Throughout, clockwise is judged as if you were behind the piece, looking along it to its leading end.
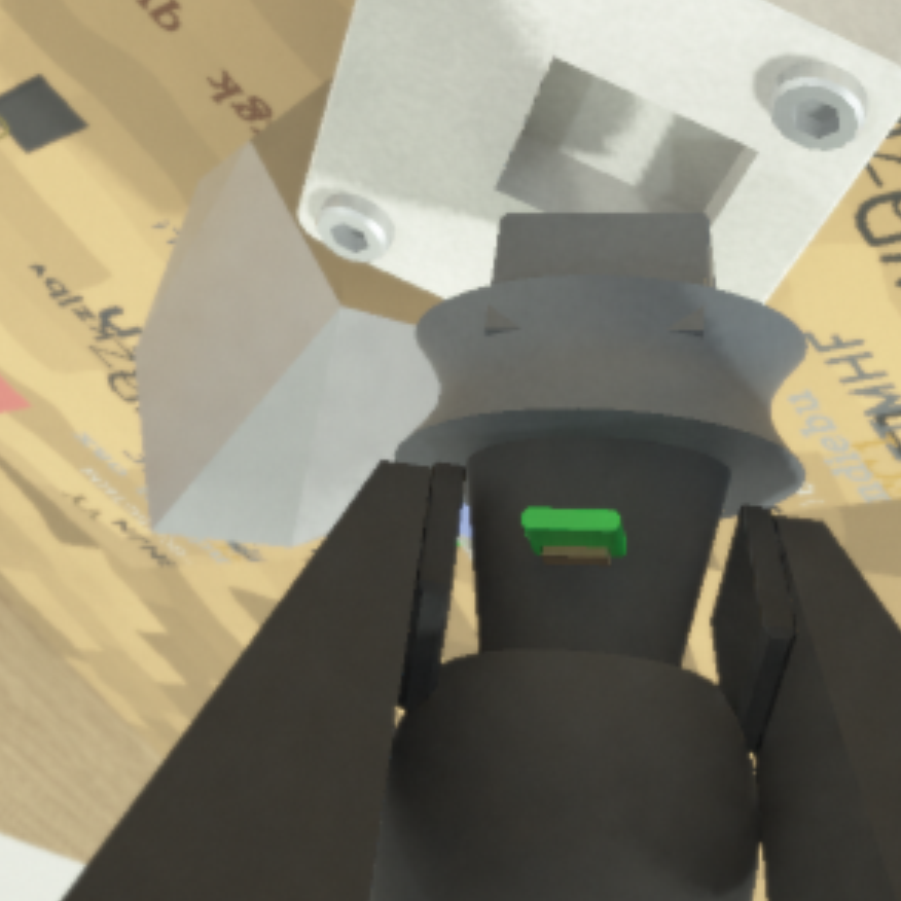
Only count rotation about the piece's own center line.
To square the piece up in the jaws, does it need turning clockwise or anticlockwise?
Clockwise
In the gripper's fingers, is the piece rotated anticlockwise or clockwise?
Anticlockwise
